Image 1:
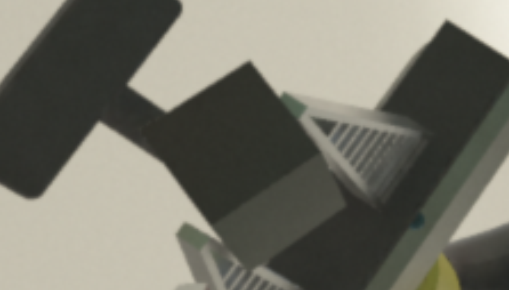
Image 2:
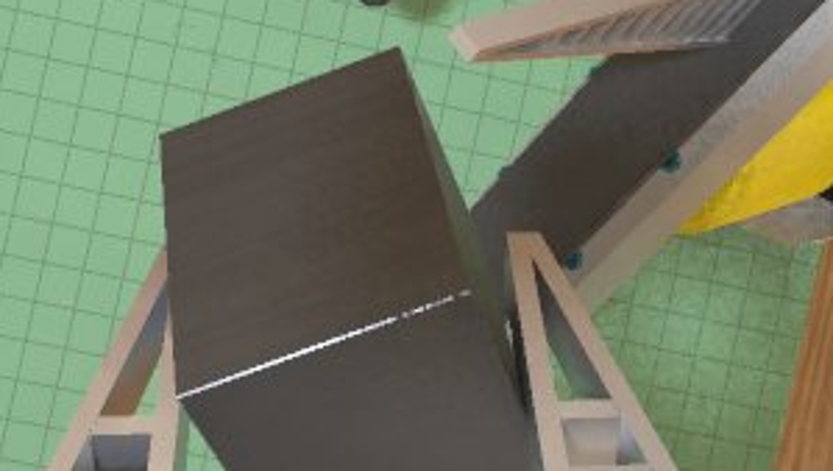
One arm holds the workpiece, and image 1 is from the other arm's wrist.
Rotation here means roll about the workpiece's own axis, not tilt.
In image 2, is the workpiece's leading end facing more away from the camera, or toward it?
Away
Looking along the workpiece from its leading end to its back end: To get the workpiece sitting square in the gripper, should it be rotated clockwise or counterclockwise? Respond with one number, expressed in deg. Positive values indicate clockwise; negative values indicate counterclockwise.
-18
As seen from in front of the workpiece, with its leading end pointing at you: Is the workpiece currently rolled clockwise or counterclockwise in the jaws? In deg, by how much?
Clockwise, 18°
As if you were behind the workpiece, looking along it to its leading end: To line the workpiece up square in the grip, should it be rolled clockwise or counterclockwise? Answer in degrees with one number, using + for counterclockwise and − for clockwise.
-18
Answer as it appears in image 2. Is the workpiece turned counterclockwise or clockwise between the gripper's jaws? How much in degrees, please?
Counterclockwise, 18°
